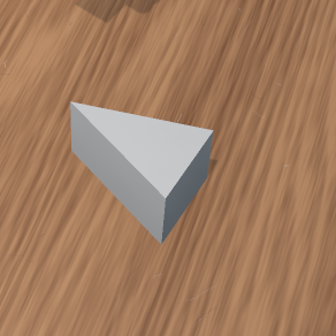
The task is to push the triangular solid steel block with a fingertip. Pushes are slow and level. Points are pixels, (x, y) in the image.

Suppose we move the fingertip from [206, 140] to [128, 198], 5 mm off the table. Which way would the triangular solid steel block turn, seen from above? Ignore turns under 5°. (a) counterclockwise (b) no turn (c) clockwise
c
